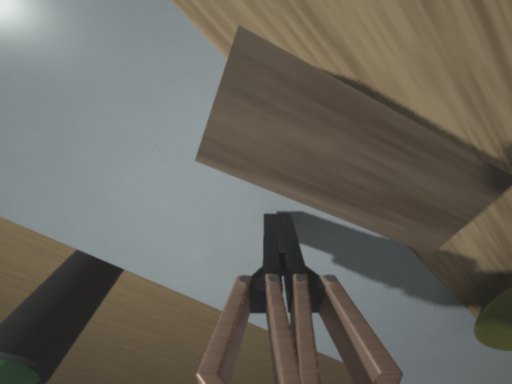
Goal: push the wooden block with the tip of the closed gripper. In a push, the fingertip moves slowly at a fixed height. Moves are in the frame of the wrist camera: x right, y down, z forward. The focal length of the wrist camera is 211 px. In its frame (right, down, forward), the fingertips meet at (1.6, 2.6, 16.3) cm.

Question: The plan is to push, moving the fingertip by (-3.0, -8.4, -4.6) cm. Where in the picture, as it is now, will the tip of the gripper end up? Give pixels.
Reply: (231, 86)

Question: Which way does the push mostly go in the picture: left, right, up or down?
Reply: up

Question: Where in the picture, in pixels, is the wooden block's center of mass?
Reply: (339, 151)

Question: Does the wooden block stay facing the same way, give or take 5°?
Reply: No

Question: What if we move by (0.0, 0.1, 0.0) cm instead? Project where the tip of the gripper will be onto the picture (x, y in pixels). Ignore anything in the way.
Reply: (276, 227)
